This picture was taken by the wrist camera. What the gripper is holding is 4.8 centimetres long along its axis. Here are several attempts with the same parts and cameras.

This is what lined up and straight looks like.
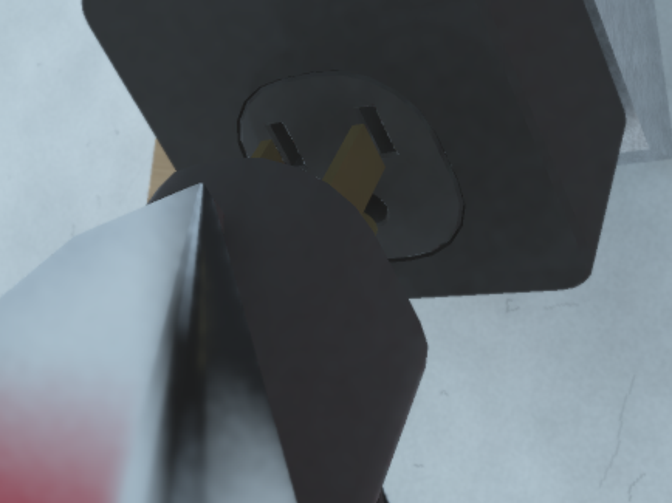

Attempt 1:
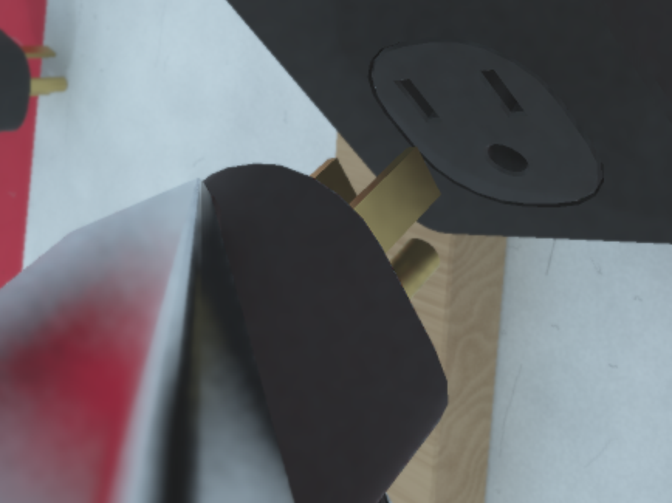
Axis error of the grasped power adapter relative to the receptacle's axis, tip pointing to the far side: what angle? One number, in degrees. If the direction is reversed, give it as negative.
14
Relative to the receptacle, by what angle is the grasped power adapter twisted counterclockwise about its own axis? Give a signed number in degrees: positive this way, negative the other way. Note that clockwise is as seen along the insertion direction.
2
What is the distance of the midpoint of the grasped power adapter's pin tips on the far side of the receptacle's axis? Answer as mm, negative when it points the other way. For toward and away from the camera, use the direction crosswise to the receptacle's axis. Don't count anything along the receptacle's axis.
4
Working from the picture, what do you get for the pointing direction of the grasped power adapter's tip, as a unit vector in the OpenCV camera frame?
[0.63, -0.49, 0.60]

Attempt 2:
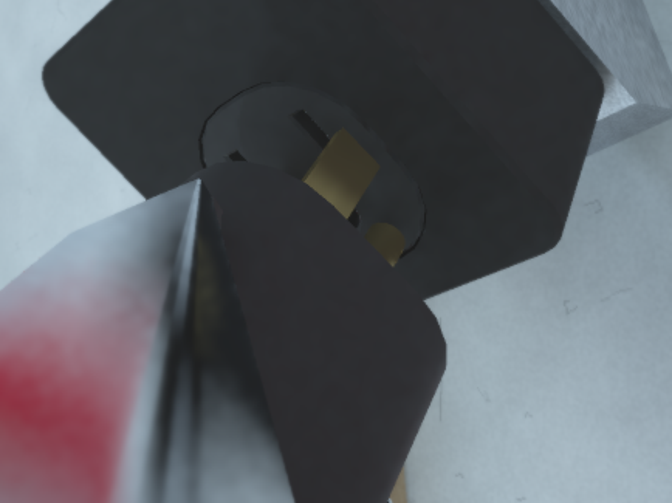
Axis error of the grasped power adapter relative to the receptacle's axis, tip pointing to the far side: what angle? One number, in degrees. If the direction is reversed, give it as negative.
1
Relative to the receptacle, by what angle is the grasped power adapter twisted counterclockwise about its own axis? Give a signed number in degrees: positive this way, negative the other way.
5
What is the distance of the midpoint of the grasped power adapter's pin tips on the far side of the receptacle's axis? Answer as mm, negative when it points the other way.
-3
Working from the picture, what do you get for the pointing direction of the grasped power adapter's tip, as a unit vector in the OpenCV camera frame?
[0.45, -0.51, 0.73]
